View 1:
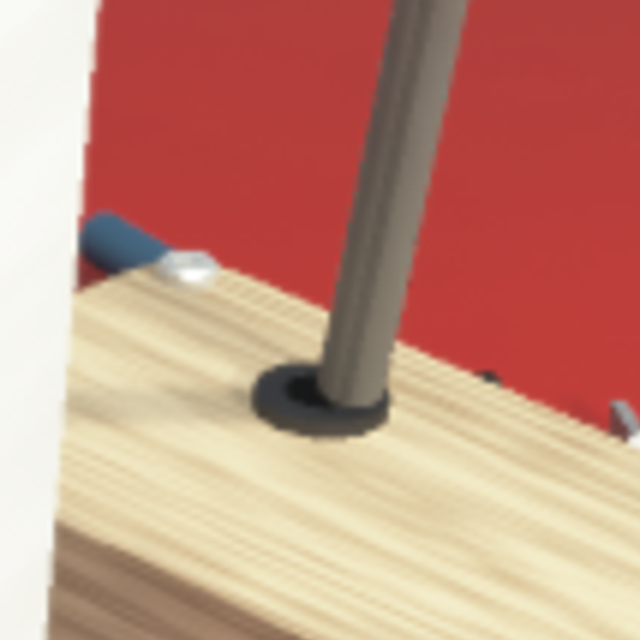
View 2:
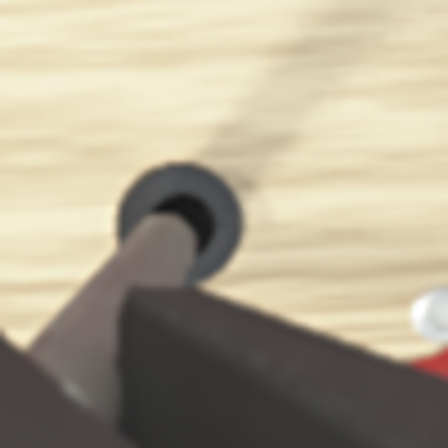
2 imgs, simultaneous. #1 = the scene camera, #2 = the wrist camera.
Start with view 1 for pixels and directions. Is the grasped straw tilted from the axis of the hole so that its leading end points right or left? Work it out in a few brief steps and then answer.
Leading end at [351, 382]
30 mm back along its center line: [396, 162]
If it were straight, that would be at [372, 93]
The difference has a component of 29.4 px right
At about 10.91 px/mm, that's 29.4 / 10.91 = 2.7 mm
Its back end leans asin(2.7 / 30) = 5° that way, so its leading end points left
Final answer: Left

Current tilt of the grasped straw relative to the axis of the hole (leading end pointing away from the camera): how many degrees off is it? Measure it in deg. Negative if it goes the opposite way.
21

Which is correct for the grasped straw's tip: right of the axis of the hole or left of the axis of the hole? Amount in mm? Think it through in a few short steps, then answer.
Leading end at [351, 382], hole at [321, 391]
Gap along the axis ≈ 1.4 mm
Pushed straight in, it lands at [350, 394]
Its miss has a component of 28.9 px right
Scale that way ≈ 10.61 px/mm
Offset = 28.9 / 10.61 = 2.7 mm
Final answer: Right, 2.7 mm

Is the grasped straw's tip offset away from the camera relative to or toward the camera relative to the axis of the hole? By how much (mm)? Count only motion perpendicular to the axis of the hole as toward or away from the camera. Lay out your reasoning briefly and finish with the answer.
View 1: leading end at [351, 382], hole at [321, 391]
View 2: leading end at [162, 246], hole at [181, 227]
Let g be the gap along the axis, d the offset away from view 1's camera, and s the offset to the right in view 1
s ≈ 2.7 mm
In view 1 it looks 1.1 mm out along the axis: 0.9 g + 0.44 d = 1.1
In view 2 it looks 0.2 mm out along the axis: 0.38 g + 0.93 d - 0.02 s = 0.2
Solving: g = 1.4 mm, d = -0.3 mm
Final answer: Toward, 0.3 mm
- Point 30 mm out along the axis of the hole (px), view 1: [341, 103]
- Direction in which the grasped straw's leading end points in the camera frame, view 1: [-0.05, 0.71, 0.70]
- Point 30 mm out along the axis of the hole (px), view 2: [271, 322]
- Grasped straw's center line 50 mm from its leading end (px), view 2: [128, 297]
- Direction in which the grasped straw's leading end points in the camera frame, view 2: [0.25, 0.03, 0.97]
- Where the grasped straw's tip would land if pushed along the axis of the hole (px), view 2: [159, 242]
